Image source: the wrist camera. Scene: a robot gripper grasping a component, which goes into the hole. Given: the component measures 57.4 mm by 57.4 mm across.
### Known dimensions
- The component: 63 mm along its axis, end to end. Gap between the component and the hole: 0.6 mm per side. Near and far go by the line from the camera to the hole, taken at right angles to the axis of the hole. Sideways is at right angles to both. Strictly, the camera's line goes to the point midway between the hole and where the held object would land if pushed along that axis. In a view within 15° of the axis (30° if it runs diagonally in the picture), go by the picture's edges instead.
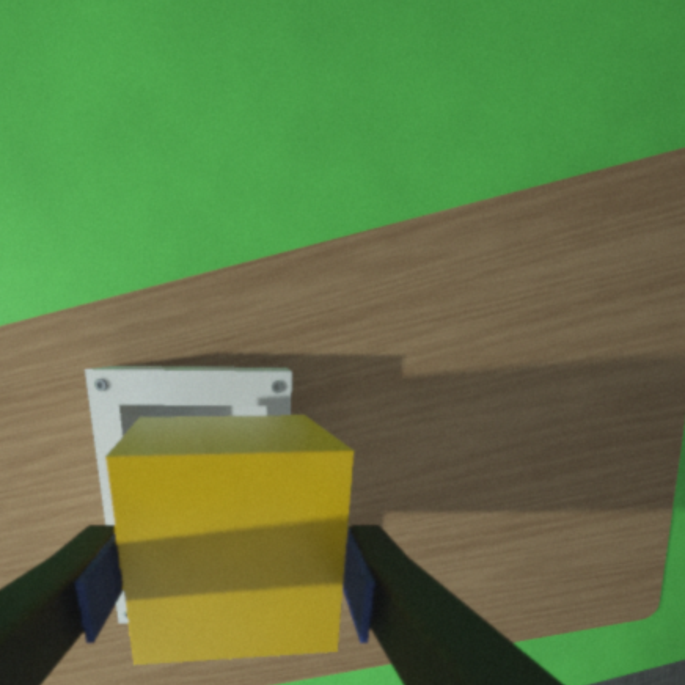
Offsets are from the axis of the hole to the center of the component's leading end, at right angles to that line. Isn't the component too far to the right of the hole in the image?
Yes
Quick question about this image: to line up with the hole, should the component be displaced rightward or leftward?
It should be displaced leftward.
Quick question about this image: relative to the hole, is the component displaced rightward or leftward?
It's displaced rightward.
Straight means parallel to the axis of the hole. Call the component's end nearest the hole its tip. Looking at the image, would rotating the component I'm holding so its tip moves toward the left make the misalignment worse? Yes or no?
Yes
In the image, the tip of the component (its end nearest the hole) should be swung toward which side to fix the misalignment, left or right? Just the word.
right
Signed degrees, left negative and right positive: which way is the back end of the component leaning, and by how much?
+6°
